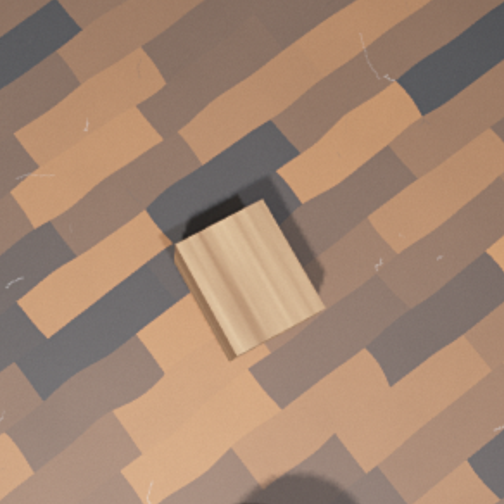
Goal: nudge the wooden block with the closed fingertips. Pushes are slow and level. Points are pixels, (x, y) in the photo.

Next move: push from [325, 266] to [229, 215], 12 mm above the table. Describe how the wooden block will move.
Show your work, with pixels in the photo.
In the photo, it goes mostly left.
The center of mass is at [245, 283].
The push's line passes above the center of mass.
Pushing left, above the center of mass, turns it counterclockwise.
Answer: It slides, and turns counterclockwise by about 25° (seen from above).
